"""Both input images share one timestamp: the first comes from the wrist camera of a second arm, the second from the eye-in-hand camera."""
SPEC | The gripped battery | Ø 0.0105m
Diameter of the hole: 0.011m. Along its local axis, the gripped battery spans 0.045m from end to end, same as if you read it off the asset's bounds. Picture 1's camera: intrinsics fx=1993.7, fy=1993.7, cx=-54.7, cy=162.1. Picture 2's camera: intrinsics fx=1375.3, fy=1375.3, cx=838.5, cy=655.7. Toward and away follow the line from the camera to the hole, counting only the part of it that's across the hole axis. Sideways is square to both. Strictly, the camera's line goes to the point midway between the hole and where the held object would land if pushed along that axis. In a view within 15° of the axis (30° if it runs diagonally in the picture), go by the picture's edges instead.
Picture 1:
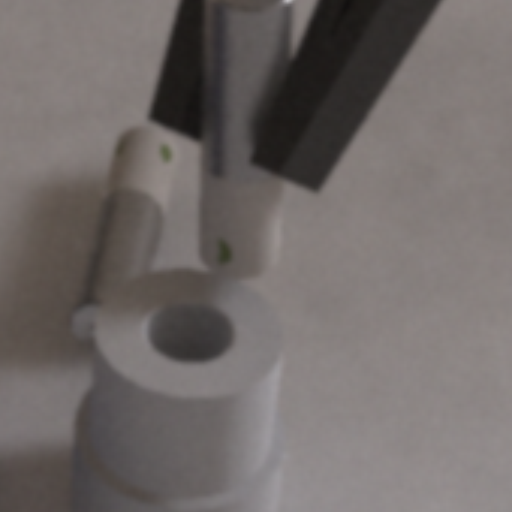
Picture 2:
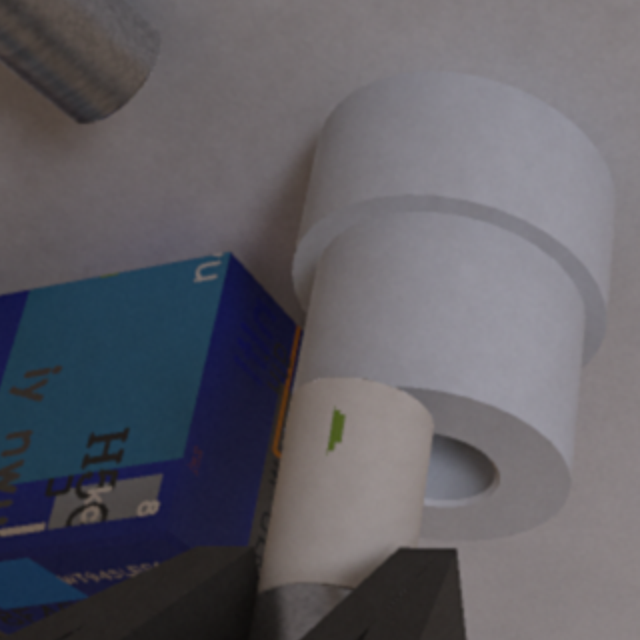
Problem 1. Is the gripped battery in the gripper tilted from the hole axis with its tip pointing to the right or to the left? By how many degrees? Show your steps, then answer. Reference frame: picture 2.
Tip at (364, 410)
10 mm back along its center line: (346, 526)
If it were straight, that would be at (345, 521)
The difference has a component of 1.3 px to the right
At about 14.3 px/mm, that's 1.3 / 14.3 = 0.1 mm
Its back end leans asin(0.1 / 10) = 1° that way, so its tip points to the left
Answer: 1° left
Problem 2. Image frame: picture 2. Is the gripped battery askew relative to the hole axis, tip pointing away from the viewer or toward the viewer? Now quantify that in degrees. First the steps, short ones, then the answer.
Tip at (364, 410)
10 mm back along its center line: (346, 526)
If it were straight, that would be at (345, 521)
The difference has a component of 4.9 px away from the viewer
At about 6.59 px/mm, that's 4.9 / 6.59 = 0.7 mm
Its back end leans asin(0.7 / 10) = 4° that way, so its tip points toward the viewer
Answer: 4° toward
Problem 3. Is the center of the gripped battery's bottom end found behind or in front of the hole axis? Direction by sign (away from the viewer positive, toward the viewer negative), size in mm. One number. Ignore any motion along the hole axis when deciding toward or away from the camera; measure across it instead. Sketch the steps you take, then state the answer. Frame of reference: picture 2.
Picture 2: tip at (364, 410), hole at (430, 470)
Picture 1: tip at (238, 253), hole at (189, 330)
Let g be the gap along the axis, d the offset away from picture 2's camera, and s the offset to the right in picture 2
s ≈ -5.8 mm
In picture 2 it looks -3.7 mm out along the axis: 0.85 g + 0.53 d + 0.01 s = -3.7
In picture 1 it looks 10.7 mm out along the axis: 0.73 g - 0.44 d - 0.52 s = 10.7
Solving: g = 3.2 mm, d = -12.1 mm
Answer: -12.1
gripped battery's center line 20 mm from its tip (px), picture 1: (243, 138)
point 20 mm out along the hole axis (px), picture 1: (200, 210)
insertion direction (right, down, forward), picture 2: [-0.01, -0.90, 0.43]
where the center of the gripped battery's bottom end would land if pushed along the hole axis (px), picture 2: (369, 376)
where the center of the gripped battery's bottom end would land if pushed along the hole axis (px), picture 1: (236, 272)
